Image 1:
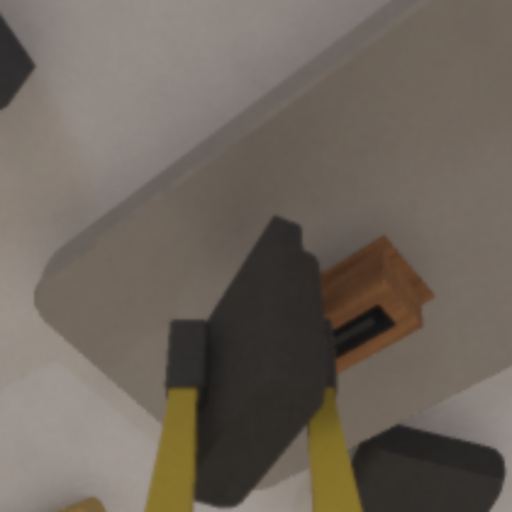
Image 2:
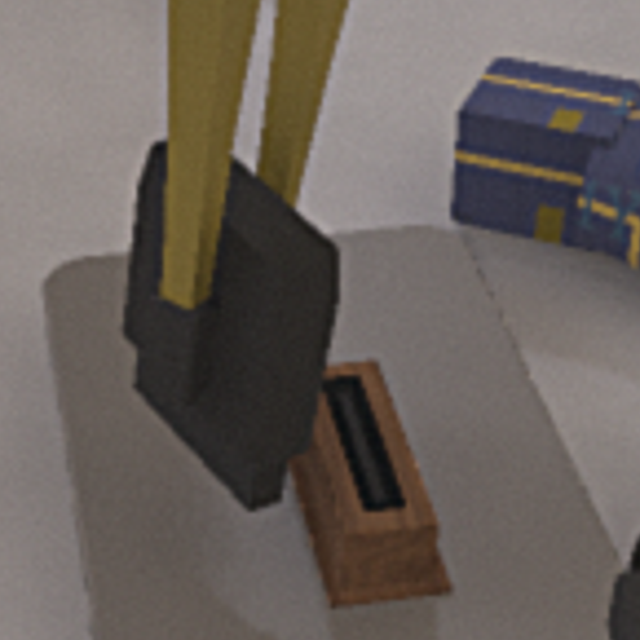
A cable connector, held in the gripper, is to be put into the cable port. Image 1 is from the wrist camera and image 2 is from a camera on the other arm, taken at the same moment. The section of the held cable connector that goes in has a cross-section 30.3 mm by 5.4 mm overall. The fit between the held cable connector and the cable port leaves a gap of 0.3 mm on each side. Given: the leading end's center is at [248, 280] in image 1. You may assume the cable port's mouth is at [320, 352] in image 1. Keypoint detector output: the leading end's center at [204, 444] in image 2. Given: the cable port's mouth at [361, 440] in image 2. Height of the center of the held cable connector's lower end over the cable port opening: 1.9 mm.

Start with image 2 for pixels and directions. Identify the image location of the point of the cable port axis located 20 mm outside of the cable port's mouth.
[366, 319]
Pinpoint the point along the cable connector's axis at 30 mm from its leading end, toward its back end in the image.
[233, 253]
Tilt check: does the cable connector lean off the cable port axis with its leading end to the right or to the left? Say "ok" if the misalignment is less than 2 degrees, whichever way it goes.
left
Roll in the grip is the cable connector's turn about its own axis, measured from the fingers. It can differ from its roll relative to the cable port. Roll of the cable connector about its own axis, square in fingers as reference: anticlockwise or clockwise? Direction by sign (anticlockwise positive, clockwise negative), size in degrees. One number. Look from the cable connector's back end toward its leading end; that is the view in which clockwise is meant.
-27
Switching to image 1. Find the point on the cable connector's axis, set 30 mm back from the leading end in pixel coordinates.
[249, 408]
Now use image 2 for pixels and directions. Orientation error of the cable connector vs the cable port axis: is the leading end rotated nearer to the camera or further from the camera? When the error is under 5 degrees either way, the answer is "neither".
neither
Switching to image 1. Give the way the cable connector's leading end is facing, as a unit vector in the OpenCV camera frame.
[-0.02, -0.71, 0.70]
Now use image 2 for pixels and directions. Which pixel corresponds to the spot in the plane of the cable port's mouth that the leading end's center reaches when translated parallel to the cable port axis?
[205, 455]
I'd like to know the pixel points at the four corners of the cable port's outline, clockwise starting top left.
[318, 378], [359, 373], [408, 508], [363, 513]
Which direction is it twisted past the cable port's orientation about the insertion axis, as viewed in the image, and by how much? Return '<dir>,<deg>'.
counterclockwise,24
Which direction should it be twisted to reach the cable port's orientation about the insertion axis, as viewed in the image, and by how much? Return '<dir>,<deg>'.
clockwise,24
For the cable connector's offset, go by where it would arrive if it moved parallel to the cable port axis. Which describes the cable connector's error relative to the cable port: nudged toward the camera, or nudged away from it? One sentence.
It's nudged toward the camera.
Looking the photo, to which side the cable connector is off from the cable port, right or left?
Left
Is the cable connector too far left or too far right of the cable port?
left
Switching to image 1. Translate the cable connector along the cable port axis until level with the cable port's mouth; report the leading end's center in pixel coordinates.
[249, 274]
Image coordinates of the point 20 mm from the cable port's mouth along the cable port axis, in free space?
[317, 425]
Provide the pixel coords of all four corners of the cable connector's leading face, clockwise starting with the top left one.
[274, 213], [302, 224], [226, 338], [200, 330]
